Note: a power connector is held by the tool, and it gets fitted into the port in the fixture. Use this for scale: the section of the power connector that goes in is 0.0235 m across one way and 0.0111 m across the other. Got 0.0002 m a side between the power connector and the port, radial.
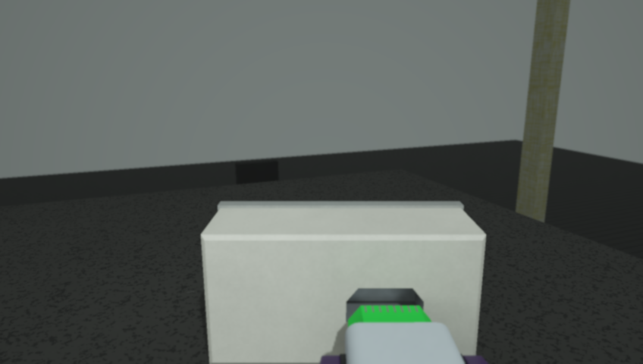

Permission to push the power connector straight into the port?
Yes. It's lined up and straight, so slide it straight in.
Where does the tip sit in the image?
(389, 322)
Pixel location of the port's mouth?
(384, 305)
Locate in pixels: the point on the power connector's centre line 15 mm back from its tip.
(397, 353)
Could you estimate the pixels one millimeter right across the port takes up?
3.3
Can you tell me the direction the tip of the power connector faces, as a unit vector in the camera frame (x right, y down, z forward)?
[-0.01, -0.24, 0.97]
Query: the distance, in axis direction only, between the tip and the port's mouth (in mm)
10 mm
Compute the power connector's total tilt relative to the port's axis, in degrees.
0°
